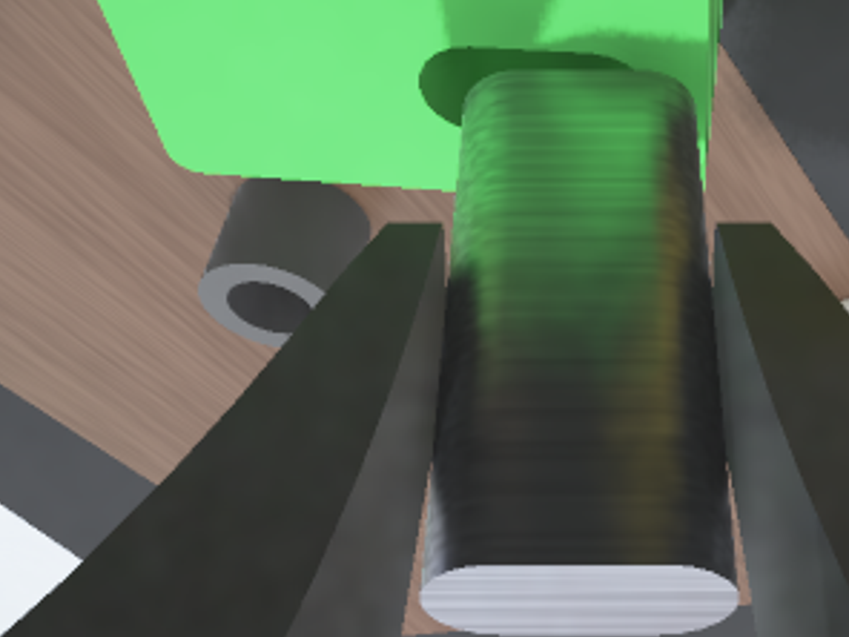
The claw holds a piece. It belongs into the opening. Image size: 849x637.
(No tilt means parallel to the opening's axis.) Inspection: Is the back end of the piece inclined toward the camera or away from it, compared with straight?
The back end is inclined 4° toward the camera.

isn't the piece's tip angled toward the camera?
no

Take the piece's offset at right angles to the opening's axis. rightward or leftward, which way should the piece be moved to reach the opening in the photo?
leftward

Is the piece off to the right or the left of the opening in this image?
The right

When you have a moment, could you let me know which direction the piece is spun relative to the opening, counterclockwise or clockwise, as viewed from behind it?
Clockwise

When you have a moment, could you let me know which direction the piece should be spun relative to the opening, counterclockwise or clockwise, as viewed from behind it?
Counterclockwise

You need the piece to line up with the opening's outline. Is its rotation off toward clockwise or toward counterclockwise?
It's off toward clockwise.

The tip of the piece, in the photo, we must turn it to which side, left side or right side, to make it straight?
right

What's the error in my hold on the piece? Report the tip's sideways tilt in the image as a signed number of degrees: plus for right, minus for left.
-8°

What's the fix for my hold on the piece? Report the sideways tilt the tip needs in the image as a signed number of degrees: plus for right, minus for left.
8°
